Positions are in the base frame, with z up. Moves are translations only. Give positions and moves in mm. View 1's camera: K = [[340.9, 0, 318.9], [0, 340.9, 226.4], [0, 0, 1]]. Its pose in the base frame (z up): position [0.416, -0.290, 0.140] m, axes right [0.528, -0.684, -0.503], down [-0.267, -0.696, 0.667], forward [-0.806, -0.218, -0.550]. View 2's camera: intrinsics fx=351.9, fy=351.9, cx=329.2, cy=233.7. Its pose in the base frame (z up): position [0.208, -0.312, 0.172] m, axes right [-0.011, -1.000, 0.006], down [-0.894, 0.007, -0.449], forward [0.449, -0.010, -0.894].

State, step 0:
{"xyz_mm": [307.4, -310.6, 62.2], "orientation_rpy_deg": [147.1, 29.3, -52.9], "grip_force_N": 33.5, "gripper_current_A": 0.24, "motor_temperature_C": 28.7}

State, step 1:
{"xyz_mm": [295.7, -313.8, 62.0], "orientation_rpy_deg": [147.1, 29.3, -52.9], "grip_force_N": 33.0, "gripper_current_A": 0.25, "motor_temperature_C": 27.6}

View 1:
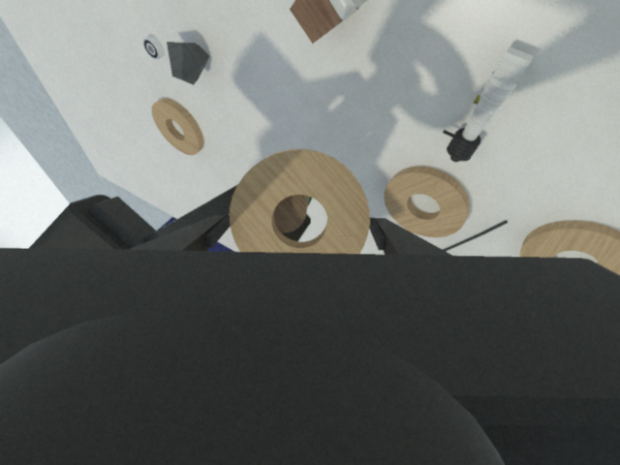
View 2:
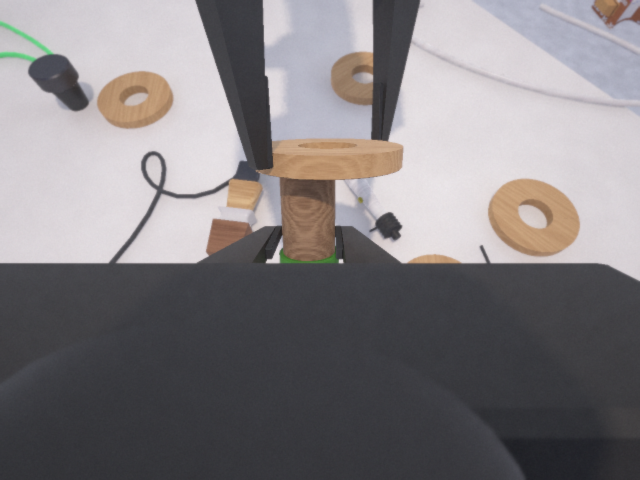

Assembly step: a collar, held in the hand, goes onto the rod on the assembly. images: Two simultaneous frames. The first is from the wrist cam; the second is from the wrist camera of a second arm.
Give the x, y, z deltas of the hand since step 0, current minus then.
[-11.7, -3.2, -0.2]

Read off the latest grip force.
33.0 N
